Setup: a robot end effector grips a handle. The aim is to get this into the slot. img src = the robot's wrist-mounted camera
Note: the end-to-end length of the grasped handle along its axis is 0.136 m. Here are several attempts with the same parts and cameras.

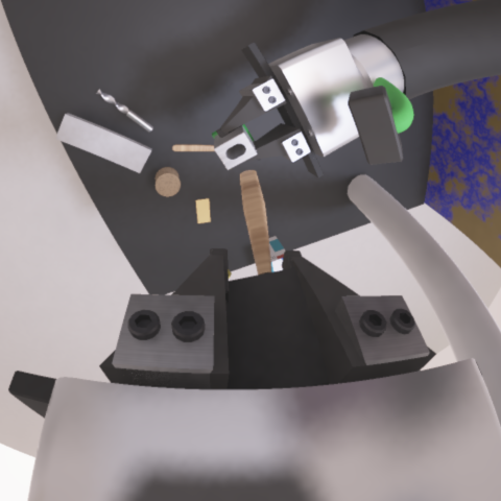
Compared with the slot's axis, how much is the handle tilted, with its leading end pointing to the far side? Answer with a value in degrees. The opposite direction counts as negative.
3

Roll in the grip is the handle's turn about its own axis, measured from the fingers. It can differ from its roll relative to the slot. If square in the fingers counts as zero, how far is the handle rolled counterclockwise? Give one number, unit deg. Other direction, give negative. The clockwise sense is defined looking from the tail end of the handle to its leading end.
18

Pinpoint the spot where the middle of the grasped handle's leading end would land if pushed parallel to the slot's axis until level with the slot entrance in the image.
(244, 160)

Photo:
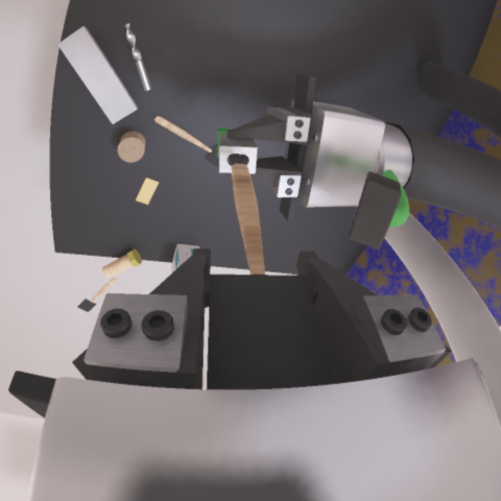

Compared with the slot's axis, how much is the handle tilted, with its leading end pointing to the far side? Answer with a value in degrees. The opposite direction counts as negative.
0

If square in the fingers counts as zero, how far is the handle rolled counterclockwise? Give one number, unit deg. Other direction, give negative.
0

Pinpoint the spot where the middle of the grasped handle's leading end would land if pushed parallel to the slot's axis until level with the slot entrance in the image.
(238, 160)

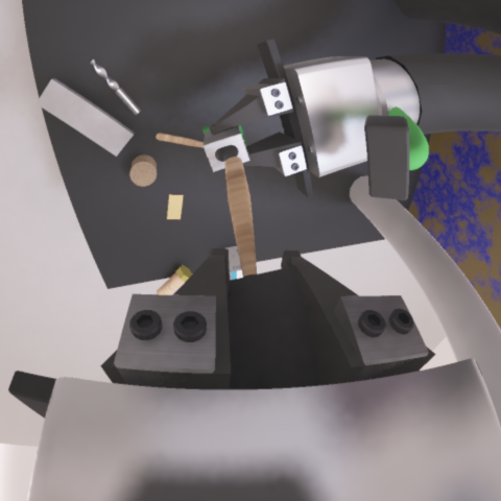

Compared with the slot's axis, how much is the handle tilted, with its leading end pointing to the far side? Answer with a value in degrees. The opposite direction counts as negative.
-2

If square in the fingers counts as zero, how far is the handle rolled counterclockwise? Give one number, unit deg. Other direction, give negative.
18

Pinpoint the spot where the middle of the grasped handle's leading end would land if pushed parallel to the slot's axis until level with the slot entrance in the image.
(232, 158)

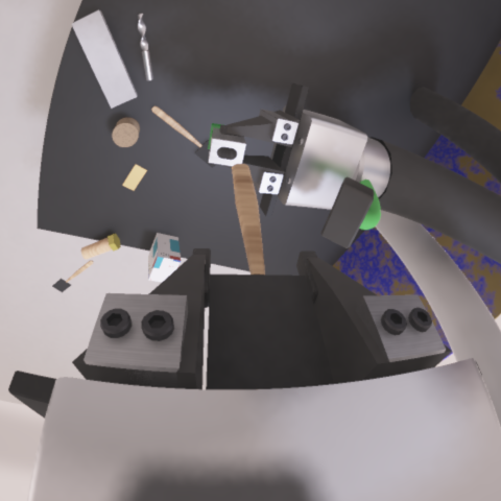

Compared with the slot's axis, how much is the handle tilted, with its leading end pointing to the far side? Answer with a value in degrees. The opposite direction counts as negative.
0

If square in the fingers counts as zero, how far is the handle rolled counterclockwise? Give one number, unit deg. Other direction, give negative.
0

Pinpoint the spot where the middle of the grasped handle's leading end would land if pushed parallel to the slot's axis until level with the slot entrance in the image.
(237, 152)

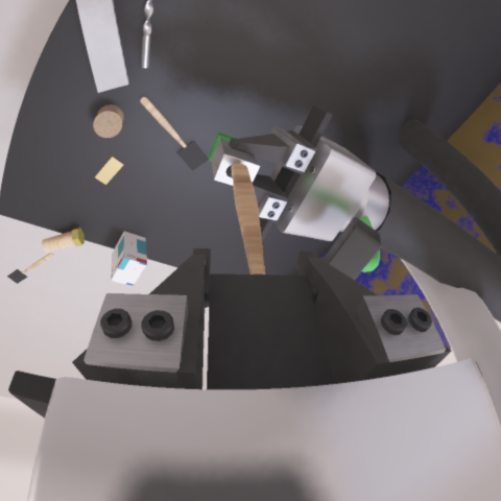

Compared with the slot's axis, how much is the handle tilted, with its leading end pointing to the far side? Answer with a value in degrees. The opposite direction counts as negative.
3

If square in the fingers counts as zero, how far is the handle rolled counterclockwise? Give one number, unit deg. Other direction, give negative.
0

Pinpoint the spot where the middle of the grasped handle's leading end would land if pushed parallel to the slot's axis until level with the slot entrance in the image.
(239, 165)

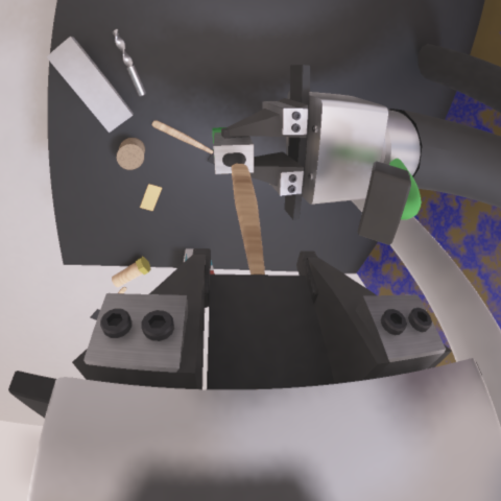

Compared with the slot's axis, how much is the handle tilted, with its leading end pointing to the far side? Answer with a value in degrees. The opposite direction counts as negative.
0

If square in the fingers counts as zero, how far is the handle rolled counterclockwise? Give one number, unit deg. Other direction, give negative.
0

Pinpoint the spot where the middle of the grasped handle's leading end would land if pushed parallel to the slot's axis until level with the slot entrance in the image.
(239, 165)

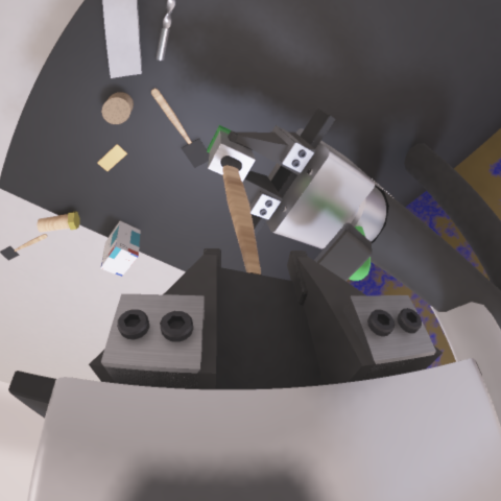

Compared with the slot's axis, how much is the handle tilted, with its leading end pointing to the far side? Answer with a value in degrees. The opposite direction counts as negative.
1

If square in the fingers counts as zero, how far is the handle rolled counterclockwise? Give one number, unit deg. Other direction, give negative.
-15

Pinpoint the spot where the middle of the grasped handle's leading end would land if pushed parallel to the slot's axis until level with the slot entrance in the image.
(229, 166)
